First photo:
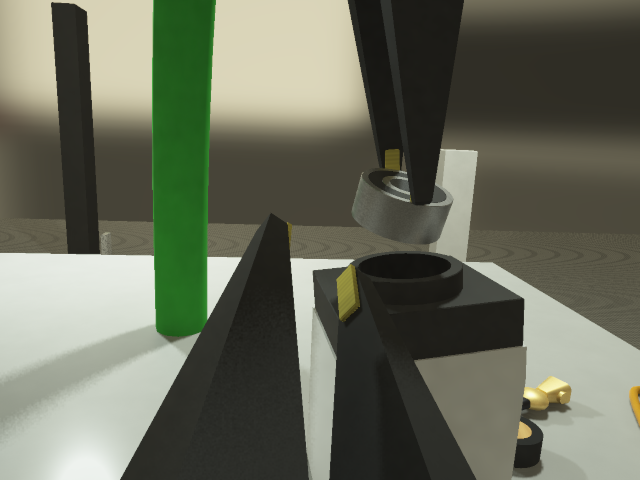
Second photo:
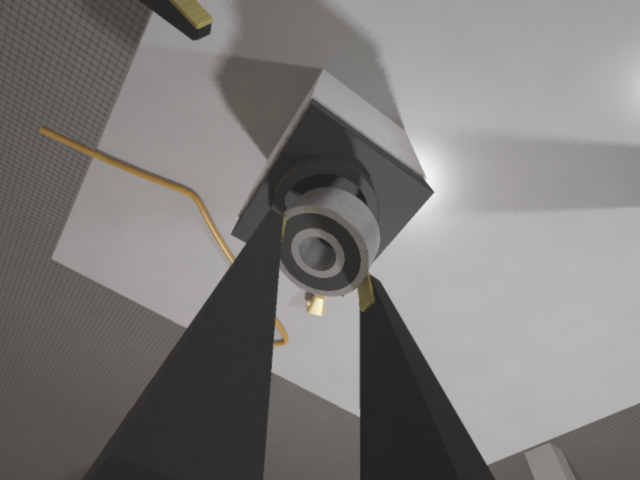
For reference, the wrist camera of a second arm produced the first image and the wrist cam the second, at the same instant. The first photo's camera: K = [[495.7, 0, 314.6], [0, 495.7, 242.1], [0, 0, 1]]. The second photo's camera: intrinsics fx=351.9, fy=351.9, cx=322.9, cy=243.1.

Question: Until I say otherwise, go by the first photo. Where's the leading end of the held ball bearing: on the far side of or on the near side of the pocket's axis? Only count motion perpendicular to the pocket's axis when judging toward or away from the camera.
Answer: far side

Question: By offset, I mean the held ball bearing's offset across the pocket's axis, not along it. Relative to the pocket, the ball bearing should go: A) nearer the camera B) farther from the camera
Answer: A

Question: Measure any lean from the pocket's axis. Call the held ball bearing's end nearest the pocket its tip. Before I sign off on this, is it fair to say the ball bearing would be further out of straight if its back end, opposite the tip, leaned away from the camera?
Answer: No

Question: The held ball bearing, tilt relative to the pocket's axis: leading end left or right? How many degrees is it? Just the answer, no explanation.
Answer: 18° left

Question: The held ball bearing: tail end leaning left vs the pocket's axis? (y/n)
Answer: no

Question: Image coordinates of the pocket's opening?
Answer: (403, 265)

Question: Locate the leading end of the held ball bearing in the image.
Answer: (395, 222)

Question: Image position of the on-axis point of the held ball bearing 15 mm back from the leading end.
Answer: (404, 195)

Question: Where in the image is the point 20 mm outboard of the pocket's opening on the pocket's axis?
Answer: (402, 227)

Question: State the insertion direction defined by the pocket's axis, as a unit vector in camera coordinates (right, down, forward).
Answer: [0.07, 0.97, 0.23]

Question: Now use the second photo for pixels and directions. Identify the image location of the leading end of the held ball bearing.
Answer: (332, 232)

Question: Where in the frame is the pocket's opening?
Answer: (325, 216)

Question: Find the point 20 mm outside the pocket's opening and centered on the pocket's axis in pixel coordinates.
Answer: (325, 232)

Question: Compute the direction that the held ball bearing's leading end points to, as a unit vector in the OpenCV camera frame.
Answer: [0.36, -0.48, 0.80]

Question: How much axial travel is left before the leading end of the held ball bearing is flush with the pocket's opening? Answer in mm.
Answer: 22.6 mm

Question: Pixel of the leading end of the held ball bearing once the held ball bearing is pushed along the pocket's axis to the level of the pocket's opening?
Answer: (331, 213)

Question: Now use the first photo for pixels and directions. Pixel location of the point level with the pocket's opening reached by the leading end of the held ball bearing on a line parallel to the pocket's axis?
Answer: (396, 264)
